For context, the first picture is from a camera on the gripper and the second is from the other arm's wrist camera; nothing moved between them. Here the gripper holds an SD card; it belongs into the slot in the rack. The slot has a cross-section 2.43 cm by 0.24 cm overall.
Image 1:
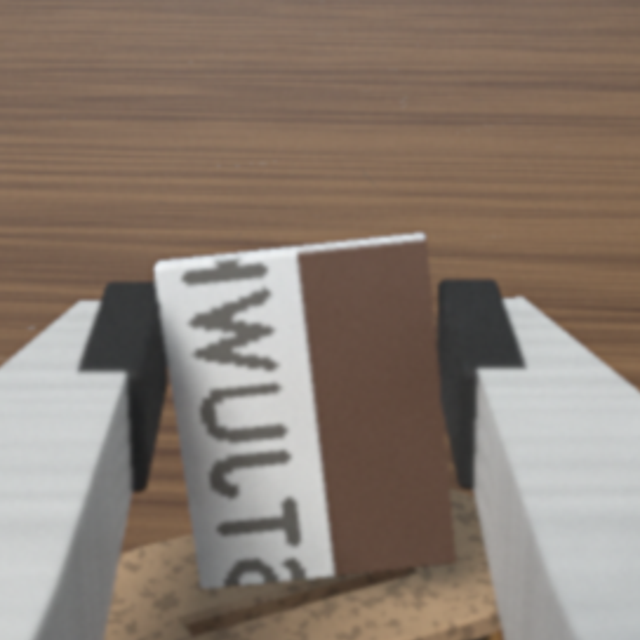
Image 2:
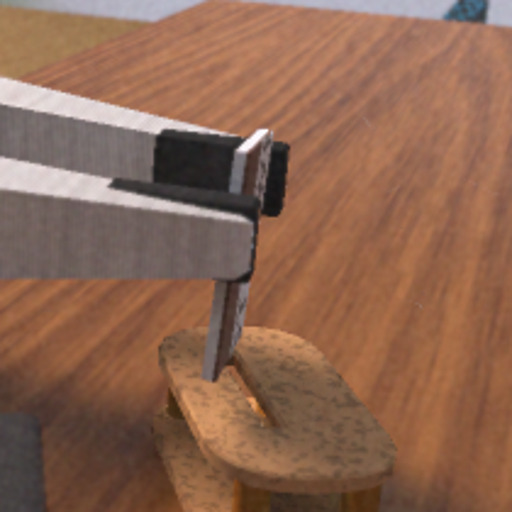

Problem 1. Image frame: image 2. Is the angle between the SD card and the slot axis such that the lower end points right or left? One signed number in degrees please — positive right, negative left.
-3
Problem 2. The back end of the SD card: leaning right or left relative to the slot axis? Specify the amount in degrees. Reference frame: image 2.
Right, 3°
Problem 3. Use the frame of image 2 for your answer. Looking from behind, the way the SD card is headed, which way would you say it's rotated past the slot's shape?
Clockwise.
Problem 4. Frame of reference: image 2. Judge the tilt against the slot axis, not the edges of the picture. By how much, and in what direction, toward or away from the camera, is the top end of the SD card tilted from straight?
6° away from the camera
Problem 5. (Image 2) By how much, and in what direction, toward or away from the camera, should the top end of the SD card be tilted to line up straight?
6° toward the camera
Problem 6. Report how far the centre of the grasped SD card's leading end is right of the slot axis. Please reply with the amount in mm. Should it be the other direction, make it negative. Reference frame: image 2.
-4
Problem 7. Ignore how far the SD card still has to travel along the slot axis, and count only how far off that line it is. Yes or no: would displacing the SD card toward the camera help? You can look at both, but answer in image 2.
No
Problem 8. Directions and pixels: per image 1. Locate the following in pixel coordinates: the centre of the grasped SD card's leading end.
(328, 571)
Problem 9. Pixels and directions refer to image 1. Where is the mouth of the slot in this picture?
(305, 593)
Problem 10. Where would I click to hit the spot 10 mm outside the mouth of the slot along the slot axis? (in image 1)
(304, 503)
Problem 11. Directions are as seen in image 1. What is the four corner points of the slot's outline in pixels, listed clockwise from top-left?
(184, 619), (407, 557), (419, 569), (193, 632)
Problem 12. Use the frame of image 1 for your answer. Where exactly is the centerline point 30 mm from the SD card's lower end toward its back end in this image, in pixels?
(292, 270)
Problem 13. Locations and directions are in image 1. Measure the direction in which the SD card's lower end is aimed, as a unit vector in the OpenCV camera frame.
[0.11, 0.96, 0.26]
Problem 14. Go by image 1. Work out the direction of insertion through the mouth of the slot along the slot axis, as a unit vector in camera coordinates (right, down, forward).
[0.01, 0.95, 0.30]
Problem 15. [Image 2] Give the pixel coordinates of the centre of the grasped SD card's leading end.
(222, 356)
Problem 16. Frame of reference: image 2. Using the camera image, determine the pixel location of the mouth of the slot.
(249, 386)
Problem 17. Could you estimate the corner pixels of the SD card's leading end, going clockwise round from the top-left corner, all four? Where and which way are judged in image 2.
(228, 332), (241, 335), (216, 383), (200, 380)
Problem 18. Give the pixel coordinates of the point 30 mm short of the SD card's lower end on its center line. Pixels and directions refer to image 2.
(253, 153)
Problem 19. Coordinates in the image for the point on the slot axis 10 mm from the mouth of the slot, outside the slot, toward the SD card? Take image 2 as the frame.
(255, 323)
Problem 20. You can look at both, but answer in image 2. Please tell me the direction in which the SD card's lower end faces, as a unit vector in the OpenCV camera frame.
[-0.11, 0.97, 0.19]
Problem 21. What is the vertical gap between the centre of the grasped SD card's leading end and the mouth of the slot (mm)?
5 mm
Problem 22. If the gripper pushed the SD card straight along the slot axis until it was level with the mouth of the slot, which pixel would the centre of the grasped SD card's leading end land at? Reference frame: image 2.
(219, 388)
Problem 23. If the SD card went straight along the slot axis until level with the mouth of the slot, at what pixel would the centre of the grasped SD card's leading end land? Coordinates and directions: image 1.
(328, 617)
